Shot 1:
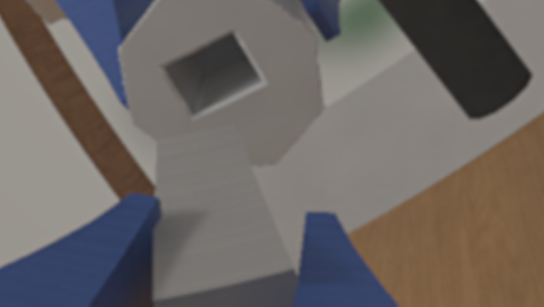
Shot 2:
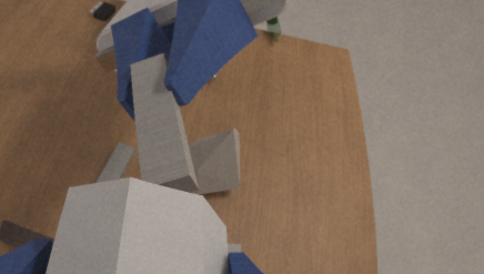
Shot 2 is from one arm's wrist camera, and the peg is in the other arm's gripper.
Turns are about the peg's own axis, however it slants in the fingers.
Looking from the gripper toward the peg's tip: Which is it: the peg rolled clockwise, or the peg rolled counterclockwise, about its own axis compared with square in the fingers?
counterclockwise
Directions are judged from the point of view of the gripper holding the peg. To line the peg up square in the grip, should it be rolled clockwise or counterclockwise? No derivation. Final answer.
clockwise
